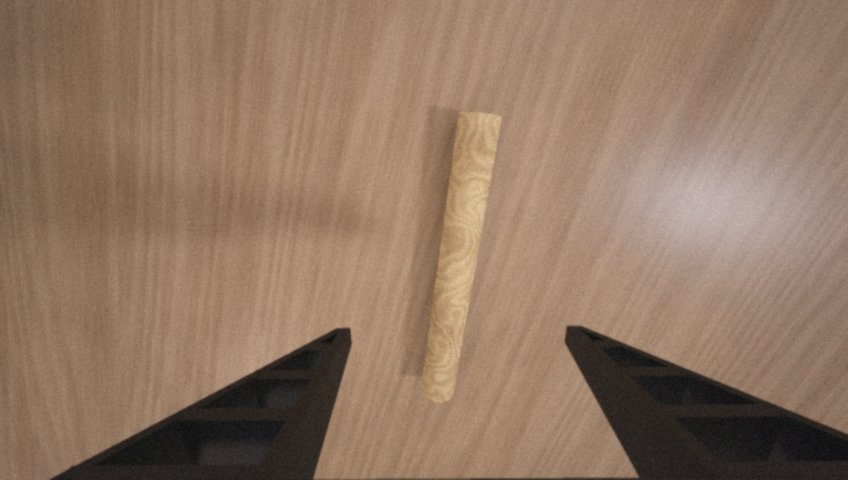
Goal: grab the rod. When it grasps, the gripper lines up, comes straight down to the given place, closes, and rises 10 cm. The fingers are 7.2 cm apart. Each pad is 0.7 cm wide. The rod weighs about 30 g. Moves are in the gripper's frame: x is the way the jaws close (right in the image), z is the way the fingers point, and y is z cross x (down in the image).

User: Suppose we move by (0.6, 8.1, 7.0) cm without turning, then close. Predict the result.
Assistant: It's held firmly, and lifts cleanly.

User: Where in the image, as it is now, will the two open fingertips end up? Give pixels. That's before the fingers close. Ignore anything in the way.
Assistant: (396, 380) and (512, 379)

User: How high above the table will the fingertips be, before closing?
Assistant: 0.6 cm

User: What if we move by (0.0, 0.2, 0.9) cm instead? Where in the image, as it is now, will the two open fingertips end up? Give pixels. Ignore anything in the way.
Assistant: (357, 326) and (553, 324)

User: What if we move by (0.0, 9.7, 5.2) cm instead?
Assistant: (385, 425) and (507, 424)

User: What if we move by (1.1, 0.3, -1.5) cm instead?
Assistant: (378, 373) and (624, 371)

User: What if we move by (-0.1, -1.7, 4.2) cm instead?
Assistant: (367, 248) and (528, 245)
